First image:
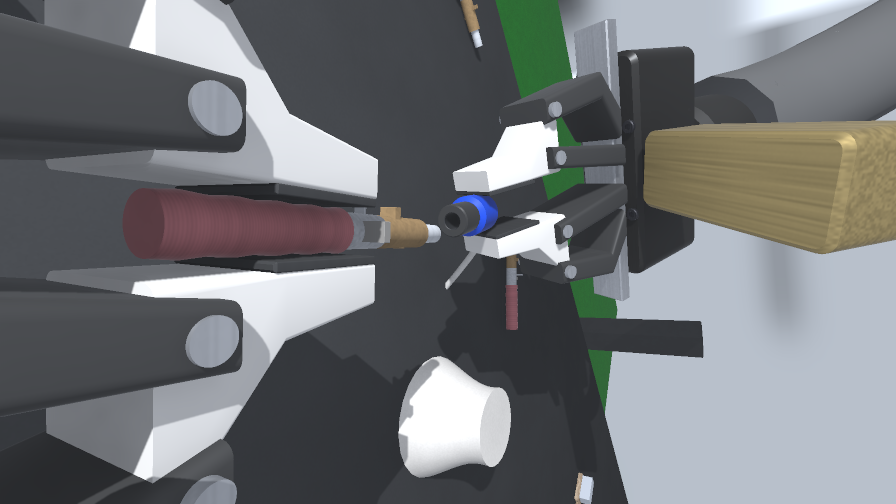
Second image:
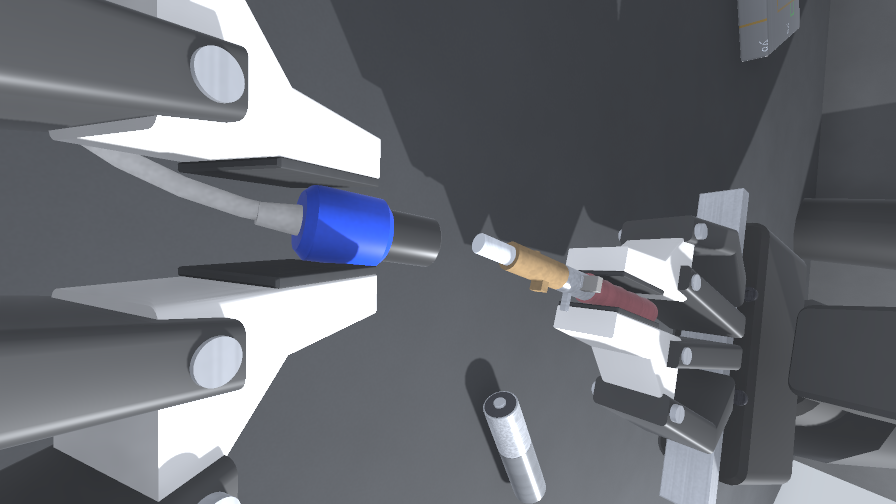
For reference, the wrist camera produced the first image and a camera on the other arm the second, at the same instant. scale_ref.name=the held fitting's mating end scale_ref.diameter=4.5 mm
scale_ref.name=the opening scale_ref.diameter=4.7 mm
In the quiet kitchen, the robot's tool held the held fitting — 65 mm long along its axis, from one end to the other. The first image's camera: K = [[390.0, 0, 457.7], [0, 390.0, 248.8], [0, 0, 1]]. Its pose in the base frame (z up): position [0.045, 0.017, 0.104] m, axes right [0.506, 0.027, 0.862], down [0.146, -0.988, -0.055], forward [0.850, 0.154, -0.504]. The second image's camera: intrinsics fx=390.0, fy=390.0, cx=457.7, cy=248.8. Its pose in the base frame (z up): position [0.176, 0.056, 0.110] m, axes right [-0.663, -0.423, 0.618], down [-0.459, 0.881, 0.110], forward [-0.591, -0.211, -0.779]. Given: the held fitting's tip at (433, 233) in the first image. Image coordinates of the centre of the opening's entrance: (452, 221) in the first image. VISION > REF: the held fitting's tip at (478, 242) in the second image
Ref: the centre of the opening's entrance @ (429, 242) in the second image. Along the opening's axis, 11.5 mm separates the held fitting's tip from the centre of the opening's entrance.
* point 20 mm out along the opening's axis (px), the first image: (416, 232)
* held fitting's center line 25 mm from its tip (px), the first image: (374, 231)
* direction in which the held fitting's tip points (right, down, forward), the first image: [0.40, -0.02, 0.92]
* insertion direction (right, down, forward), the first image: [0.40, -0.19, 0.90]
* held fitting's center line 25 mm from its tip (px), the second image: (557, 275)
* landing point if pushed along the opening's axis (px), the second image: (430, 234)
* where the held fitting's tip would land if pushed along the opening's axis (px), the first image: (452, 227)

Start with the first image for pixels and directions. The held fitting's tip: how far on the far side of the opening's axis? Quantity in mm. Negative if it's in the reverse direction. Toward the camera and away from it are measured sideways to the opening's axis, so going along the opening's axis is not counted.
0.6

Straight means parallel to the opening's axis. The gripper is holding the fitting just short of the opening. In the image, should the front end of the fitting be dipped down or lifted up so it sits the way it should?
up

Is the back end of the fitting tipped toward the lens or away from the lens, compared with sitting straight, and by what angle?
Toward the lens, 3°

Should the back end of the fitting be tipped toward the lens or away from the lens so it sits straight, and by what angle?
Away from the lens, 3°

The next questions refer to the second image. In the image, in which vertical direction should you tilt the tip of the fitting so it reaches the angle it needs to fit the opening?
Down
